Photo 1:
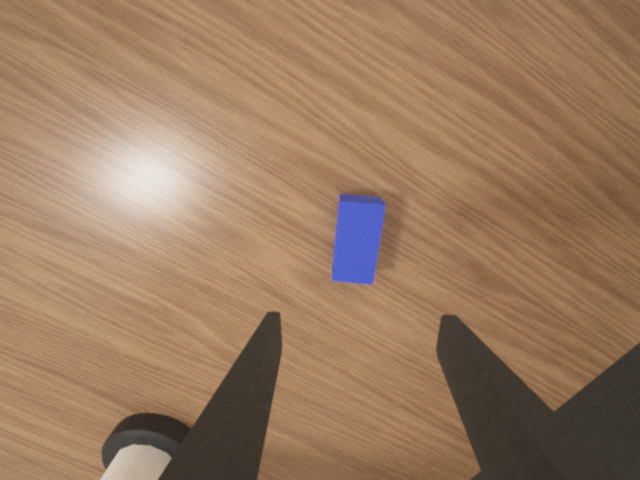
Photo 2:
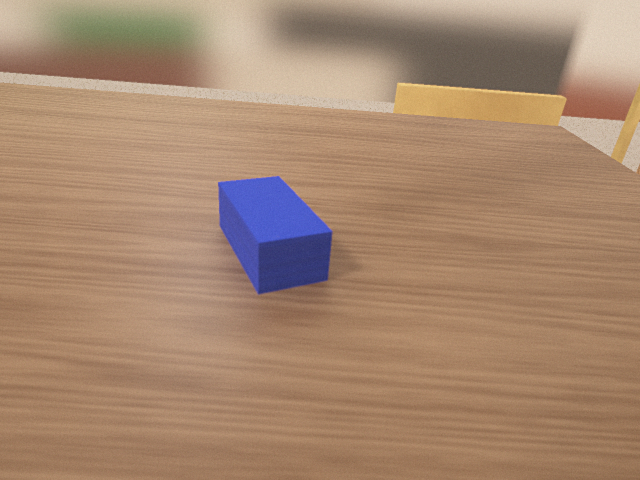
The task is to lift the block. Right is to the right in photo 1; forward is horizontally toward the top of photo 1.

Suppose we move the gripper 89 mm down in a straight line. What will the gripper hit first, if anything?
Nothing
